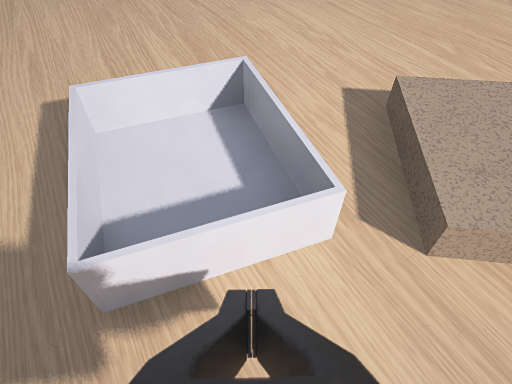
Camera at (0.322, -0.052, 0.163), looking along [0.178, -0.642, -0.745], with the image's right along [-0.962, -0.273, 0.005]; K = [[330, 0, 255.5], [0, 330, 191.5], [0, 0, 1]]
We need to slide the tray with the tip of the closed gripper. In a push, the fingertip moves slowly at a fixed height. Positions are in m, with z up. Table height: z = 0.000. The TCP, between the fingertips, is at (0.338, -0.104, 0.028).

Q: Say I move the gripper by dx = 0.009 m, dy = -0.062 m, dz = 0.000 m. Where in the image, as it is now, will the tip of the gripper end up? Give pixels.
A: (266, 198)

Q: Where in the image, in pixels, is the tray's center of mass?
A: (191, 164)

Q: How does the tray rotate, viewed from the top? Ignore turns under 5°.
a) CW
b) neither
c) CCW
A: c

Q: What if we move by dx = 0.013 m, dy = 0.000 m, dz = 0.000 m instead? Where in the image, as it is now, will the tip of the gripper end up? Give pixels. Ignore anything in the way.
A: (221, 302)

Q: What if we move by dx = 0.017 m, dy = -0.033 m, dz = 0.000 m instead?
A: (237, 236)

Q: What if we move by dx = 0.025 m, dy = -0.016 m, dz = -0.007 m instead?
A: (210, 270)

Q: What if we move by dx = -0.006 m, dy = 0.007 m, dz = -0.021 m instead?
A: (260, 349)
